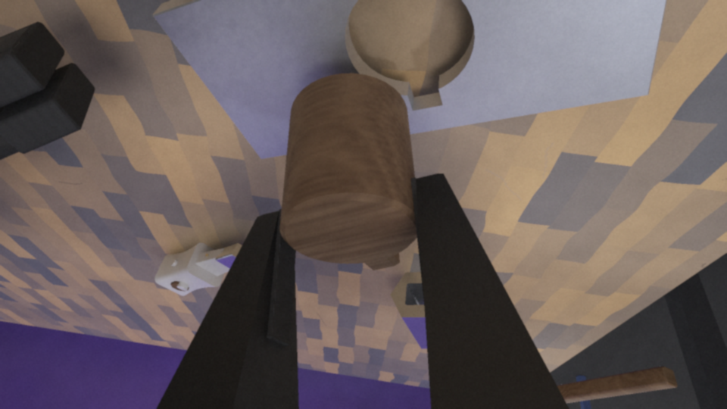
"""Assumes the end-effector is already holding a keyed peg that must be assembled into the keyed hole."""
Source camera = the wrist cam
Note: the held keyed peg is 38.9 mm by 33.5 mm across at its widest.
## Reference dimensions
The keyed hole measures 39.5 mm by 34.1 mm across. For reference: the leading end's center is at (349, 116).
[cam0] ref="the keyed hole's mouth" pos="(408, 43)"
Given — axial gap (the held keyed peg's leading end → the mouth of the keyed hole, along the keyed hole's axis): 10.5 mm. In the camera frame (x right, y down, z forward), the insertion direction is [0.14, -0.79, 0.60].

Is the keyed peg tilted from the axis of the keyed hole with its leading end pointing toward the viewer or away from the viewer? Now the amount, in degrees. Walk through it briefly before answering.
Leading end at (349, 116)
30 mm back along its center line: (350, 204)
If it were straight, that would be at (330, 198)
The difference has a component of 3.9 px away from the viewer
At about 2.39 px/mm, that's 3.9 / 2.39 = 1.6 mm
Its back end leans asin(1.6 / 30) = 3° that way, so its leading end points toward the viewer
Final answer: 3° toward
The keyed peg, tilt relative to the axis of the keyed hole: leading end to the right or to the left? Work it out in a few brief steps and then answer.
Leading end at (349, 116)
30 mm back along its center line: (350, 204)
If it were straight, that would be at (330, 198)
The difference has a component of 20.7 px to the right
At about 4.04 px/mm, that's 20.7 / 4.04 = 5.1 mm
Its back end leans asin(5.1 / 30) = 10° that way, so its leading end points to the left
Final answer: Left
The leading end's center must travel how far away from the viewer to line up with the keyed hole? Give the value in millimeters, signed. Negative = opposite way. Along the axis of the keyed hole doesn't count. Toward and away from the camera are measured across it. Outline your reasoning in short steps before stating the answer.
Leading end at (349, 116), keyed hole at (408, 43)
Gap along the axis ≈ 10.5 mm
Pushed straight in, it lands at (354, 93)
Its miss has a component of 59.8 px away from the viewer
Scale that way ≈ 3.0 px/mm
Offset = 59.8 / 3.0 = 19.9 mm
Final answer: -19.9
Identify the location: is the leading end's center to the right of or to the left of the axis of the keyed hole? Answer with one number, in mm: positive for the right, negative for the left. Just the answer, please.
-12.2
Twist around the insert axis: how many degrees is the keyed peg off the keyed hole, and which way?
4°, counterclockwise
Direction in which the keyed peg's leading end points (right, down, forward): [-0.03, -0.84, 0.54]
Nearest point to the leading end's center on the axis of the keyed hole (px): (405, 66)
